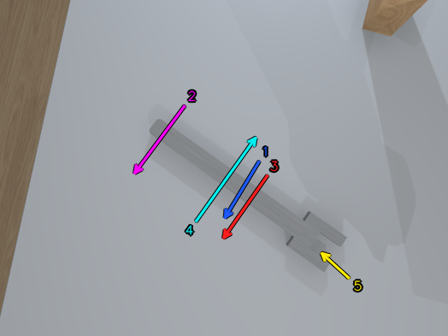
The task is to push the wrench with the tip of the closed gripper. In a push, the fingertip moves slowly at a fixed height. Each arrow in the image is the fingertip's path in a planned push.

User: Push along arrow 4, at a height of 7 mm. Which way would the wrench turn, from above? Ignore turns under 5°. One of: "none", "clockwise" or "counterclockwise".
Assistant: clockwise
